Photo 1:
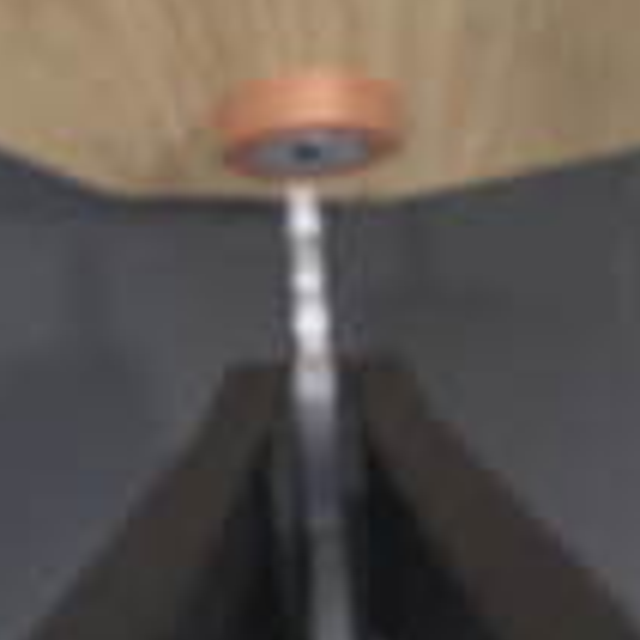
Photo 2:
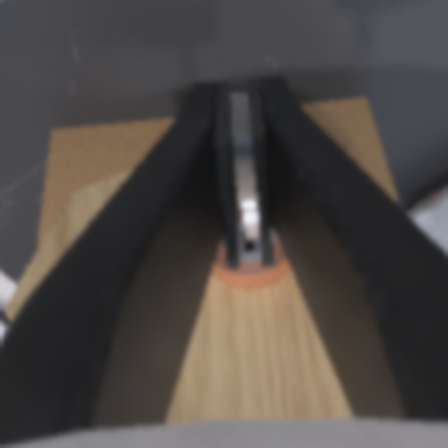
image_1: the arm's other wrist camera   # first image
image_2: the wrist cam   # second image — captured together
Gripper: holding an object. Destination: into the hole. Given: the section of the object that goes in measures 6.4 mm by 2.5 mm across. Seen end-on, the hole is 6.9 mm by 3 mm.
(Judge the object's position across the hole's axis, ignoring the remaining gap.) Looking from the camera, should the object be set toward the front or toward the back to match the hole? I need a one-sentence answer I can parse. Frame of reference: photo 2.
It should be set toward the back.
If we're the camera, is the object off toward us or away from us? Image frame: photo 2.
toward us
